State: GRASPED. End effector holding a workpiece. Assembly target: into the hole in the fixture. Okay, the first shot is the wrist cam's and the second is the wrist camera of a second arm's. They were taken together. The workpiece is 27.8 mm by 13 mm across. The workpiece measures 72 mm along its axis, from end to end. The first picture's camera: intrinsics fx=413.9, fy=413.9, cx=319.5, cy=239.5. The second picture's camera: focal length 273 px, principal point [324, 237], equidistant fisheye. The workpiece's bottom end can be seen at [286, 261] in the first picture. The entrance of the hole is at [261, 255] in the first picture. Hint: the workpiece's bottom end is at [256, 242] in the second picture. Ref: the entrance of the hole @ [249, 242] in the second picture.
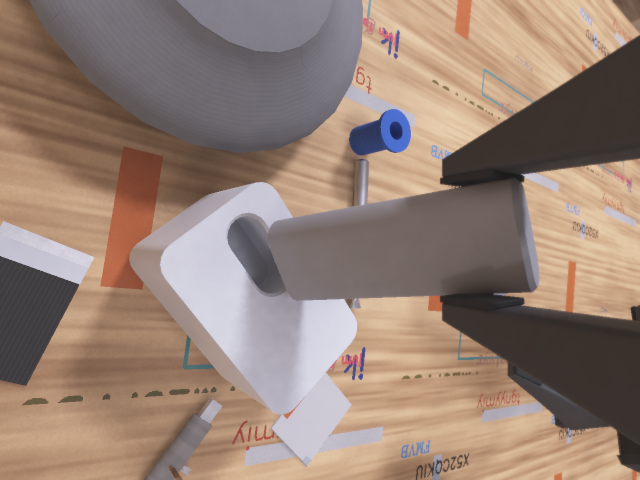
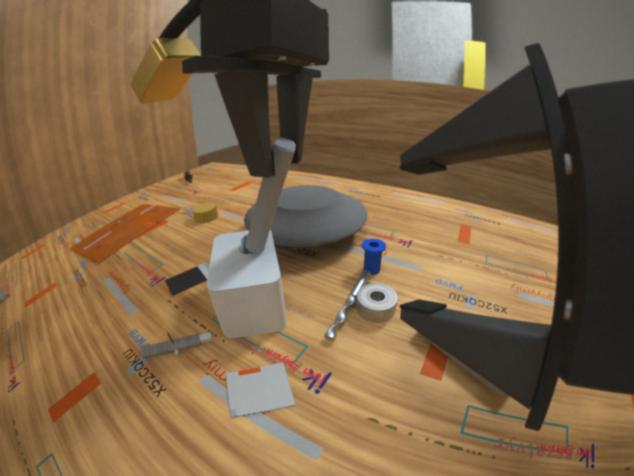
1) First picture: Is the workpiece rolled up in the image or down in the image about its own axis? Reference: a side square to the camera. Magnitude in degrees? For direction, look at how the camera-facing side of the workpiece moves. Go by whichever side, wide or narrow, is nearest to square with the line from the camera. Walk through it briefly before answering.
Across its tip, its midline runs from [273, 226] to [299, 294]
Square to the camera, that would run from [283, 223] to [290, 299]
So it's rolled about 24° down in the image
So: 24° down
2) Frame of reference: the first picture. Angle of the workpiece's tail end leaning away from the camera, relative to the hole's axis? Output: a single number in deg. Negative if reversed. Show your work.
If it were straight, the workpiece would be seen about 31° from end-on
It's seen about 51° from end-on
Its tail end leans 51 - 31 = 20° away from the camera, so its tip points towards the camera
So: 20
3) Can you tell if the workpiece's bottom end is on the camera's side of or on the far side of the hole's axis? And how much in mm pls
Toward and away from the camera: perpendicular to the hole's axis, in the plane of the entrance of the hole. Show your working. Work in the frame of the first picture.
The first picture: tip at [286, 261], hole at [261, 255]
The second picture: tip at [256, 242], hole at [249, 242]
Let g be the gap along the axis, d the offset away from the first picture's camera, and s the offset downward in the first picture
s ≈ 1.2 mm
In the first picture it looks 8.4 mm out along the axis: 0.46 g + 0.89 d - 0.01 s = 8.4
In the second picture it looks -0.3 mm out along the axis: 0.87 g - 0.35 d - 0.34 s = -0.3
Solving: g = 3.3 mm, d = 7.8 mm
So: 7.8 mm to the far side
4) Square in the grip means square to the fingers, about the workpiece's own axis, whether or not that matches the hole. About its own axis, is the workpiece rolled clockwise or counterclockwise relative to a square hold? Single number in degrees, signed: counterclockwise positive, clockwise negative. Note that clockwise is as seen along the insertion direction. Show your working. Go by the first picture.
Across its tip, its midline runs from [273, 226] to [299, 294]
Square in the fingers, that would run from [283, 223] to [290, 299]
So it's rolled about 25° counterclockwise
So: 25
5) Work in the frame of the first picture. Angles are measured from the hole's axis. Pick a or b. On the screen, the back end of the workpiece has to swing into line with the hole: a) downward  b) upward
a
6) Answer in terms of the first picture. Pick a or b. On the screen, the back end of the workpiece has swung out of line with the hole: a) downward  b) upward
b
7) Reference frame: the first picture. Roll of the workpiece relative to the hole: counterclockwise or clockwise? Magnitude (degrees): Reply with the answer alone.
10° clockwise
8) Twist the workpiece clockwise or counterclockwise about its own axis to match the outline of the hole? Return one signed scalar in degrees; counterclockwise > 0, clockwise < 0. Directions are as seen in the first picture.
10
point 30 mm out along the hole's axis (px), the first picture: [314, 259]
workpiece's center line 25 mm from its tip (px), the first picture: [353, 254]
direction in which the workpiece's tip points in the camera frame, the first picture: [-0.82, 0.11, 0.56]
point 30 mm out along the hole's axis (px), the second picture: [243, 203]
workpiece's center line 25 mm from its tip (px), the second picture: [264, 211]
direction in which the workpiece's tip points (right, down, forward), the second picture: [-0.34, 0.81, 0.48]
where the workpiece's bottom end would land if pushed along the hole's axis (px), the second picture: [256, 246]
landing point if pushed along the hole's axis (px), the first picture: [281, 260]
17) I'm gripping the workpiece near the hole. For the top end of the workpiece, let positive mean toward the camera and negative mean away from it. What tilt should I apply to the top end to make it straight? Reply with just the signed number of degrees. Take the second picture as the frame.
-8
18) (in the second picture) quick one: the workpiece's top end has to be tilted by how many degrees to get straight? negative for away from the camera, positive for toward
-8°
